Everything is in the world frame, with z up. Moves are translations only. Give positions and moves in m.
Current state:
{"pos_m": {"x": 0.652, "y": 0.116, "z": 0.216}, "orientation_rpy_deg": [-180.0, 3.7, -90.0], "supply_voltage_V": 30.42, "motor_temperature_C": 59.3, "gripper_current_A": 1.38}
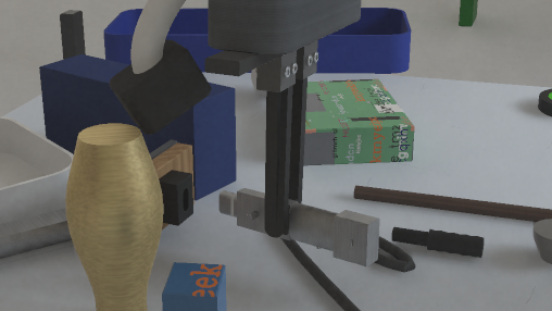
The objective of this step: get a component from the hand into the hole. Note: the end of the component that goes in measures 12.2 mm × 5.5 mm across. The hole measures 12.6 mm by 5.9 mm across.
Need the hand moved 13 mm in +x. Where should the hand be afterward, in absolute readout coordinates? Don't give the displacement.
{"x": 0.665, "y": 0.116, "z": 0.216}
